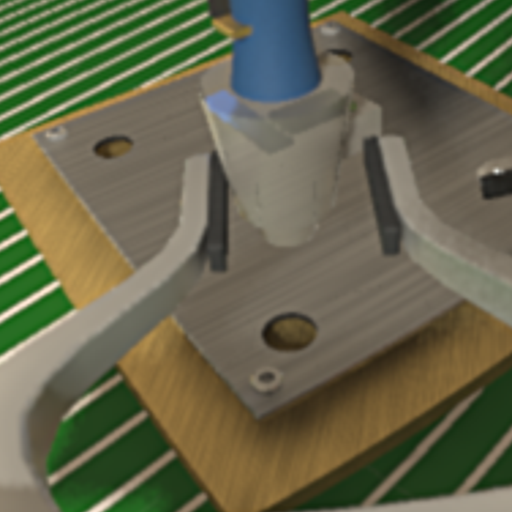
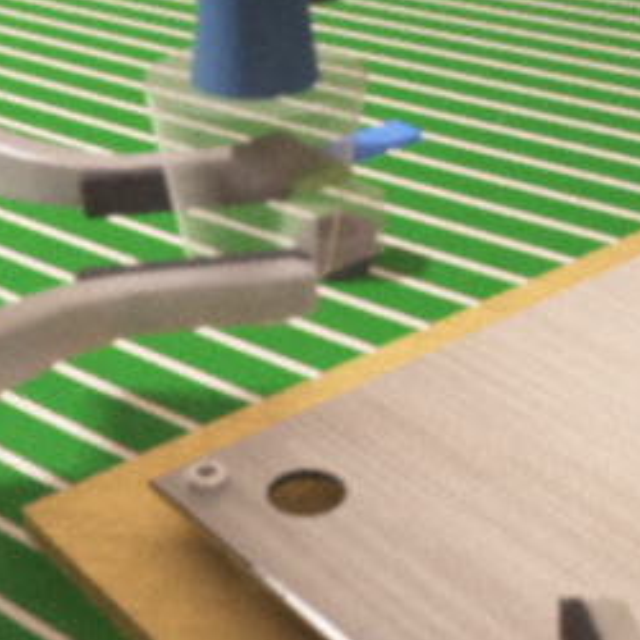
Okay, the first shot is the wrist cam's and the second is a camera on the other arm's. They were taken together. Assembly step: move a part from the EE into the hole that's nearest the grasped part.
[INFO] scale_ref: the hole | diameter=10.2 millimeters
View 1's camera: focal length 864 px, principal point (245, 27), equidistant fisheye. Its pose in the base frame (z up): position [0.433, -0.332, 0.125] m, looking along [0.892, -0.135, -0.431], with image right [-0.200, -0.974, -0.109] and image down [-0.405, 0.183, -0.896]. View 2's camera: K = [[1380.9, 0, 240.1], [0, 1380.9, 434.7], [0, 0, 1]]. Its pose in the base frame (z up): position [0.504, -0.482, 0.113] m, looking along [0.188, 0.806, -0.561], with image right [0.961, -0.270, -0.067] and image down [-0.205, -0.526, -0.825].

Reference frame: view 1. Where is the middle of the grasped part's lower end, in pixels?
(288, 230)
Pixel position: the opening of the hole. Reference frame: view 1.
(289, 332)
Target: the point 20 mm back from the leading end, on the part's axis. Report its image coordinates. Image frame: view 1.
(279, 121)
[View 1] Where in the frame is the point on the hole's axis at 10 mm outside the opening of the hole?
(285, 292)
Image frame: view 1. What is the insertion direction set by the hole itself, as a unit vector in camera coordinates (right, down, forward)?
[0.11, 0.90, 0.43]
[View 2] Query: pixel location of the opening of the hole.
(306, 492)
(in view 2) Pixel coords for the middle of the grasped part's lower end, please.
(260, 308)
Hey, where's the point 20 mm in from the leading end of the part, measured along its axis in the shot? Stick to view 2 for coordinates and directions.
(256, 140)
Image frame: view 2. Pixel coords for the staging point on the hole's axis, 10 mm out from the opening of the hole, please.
(303, 425)
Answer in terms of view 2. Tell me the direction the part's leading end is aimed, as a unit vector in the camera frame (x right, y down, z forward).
[0.03, 0.82, 0.57]
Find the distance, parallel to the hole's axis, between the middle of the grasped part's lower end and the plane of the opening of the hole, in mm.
27.4 mm
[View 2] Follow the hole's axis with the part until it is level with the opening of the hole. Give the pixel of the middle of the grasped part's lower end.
(273, 504)
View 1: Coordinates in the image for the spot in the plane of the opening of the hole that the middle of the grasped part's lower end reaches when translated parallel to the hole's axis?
(300, 348)
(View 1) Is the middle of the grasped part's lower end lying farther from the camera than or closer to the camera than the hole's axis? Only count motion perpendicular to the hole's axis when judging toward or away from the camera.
closer
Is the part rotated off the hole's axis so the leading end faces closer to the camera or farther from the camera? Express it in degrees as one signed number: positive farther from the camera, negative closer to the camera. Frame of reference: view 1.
-1.9
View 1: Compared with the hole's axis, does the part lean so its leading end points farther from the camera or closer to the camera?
closer
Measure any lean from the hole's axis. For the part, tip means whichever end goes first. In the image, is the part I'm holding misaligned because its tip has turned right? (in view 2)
No
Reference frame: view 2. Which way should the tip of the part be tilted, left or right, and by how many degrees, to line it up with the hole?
Right, 2.0 degrees
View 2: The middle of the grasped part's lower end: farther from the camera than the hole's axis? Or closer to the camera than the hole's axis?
closer
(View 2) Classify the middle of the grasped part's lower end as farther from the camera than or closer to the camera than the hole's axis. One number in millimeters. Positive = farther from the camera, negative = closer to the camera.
-2.1
